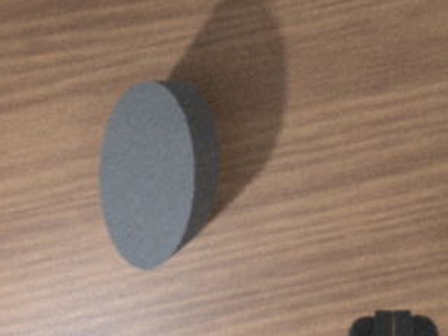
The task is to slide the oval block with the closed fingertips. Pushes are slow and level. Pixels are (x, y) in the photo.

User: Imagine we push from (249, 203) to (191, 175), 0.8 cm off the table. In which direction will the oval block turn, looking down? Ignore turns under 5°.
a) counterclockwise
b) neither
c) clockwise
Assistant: b
